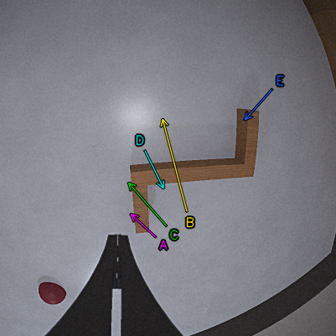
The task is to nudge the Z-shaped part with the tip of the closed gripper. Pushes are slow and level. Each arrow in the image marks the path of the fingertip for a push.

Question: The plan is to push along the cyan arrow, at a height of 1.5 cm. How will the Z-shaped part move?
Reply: It slides, and turns counterclockwise by about 15° (seen from above).
